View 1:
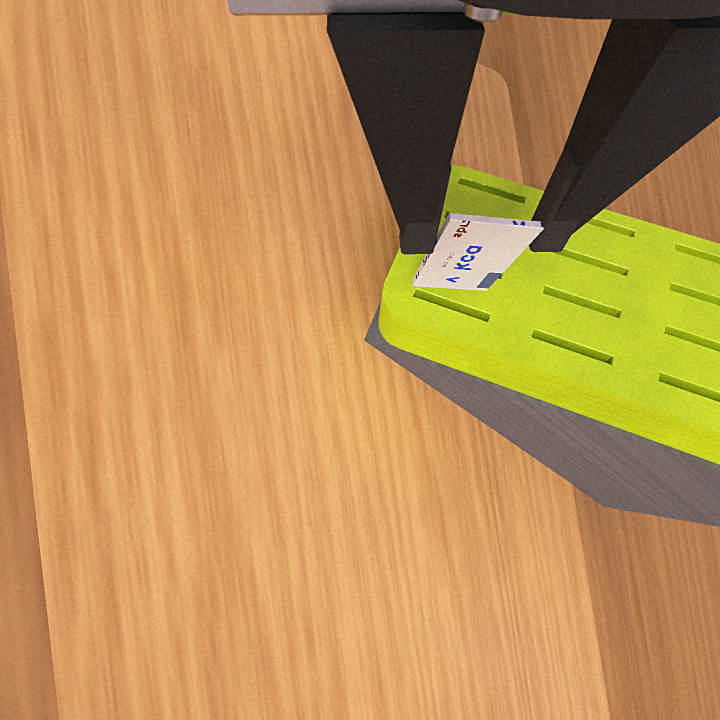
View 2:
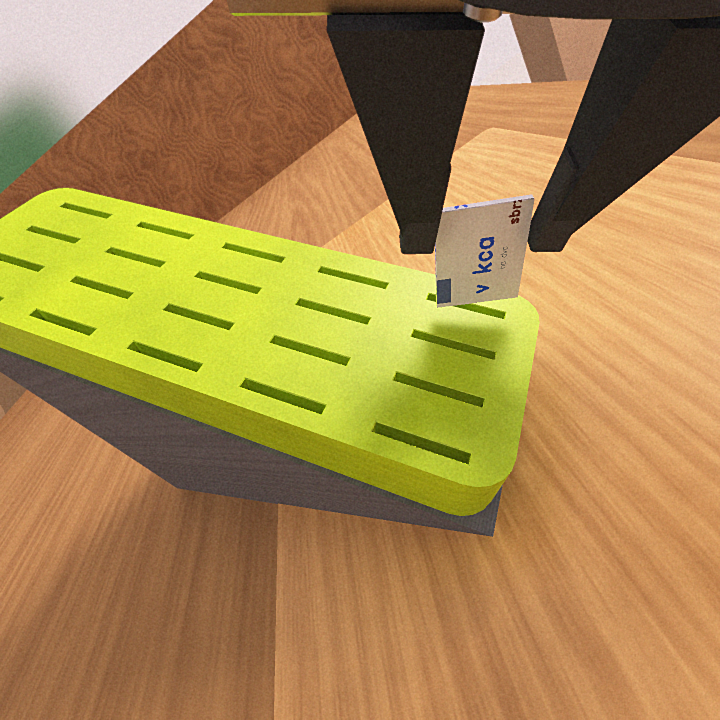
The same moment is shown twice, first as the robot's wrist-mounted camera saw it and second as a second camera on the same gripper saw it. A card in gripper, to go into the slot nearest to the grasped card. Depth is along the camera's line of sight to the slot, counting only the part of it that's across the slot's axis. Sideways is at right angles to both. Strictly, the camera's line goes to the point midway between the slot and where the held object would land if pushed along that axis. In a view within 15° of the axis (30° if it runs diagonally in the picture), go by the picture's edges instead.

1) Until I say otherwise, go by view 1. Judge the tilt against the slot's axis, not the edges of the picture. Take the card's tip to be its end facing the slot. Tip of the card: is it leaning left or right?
Left.
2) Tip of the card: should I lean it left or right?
Right.
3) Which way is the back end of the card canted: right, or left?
It's canted right.
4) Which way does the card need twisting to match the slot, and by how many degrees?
Clockwise, 22.7°
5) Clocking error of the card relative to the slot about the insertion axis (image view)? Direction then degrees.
CCW 22.7 deg
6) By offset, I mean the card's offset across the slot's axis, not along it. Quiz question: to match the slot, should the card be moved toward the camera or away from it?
Toward it
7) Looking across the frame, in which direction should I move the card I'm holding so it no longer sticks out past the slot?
To the right.
